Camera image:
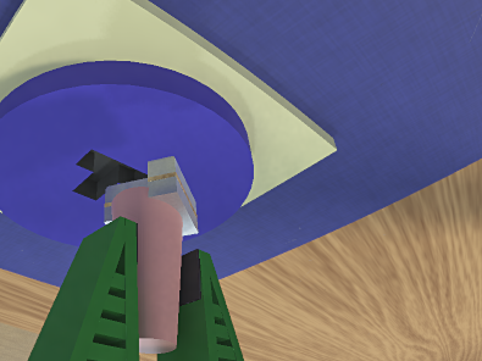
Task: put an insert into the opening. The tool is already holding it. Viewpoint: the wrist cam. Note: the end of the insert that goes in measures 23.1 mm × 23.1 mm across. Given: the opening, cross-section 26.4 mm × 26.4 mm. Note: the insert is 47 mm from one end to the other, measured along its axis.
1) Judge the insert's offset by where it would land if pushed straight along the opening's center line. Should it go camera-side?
No.

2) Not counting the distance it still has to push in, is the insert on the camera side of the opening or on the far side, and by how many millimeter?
On the camera side, 29.2 mm.

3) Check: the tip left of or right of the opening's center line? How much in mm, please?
Right, 14.8 mm

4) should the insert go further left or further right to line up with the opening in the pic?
further left

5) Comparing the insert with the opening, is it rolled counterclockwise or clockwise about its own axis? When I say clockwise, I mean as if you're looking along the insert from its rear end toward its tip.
Clockwise

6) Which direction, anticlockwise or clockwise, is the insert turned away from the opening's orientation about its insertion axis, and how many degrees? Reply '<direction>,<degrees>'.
clockwise,33
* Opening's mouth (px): (102, 180)
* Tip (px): (147, 185)
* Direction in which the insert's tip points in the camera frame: [-0.02, -0.84, 0.54]
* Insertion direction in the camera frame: [-0.01, -0.84, 0.55]
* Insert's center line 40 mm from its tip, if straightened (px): (148, 318)
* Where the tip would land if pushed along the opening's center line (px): (146, 129)
